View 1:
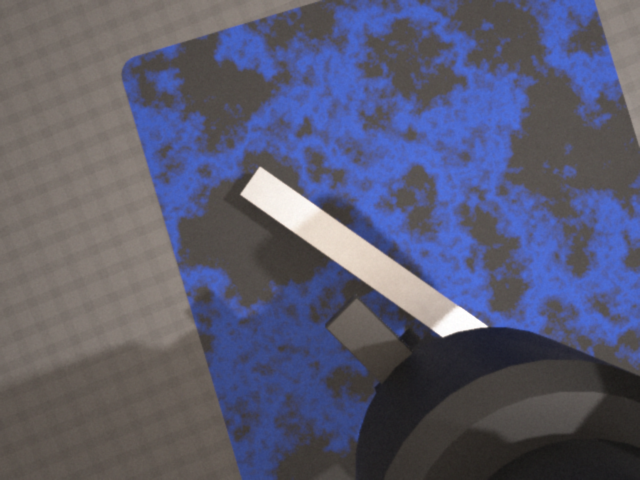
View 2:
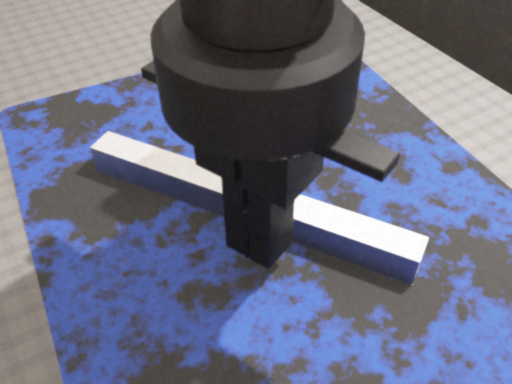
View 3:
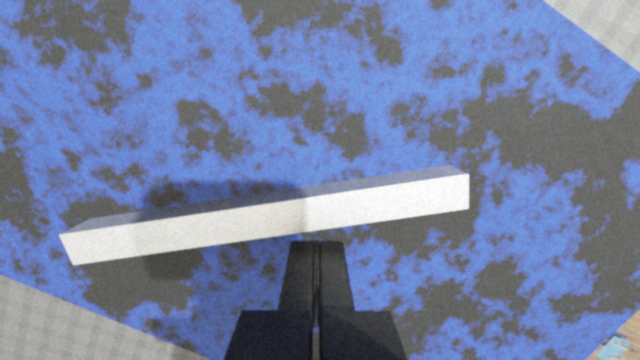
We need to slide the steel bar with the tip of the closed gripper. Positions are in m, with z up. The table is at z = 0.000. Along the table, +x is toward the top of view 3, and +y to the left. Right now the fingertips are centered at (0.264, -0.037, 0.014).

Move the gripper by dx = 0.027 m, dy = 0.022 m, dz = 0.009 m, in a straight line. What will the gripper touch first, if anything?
The steel bar
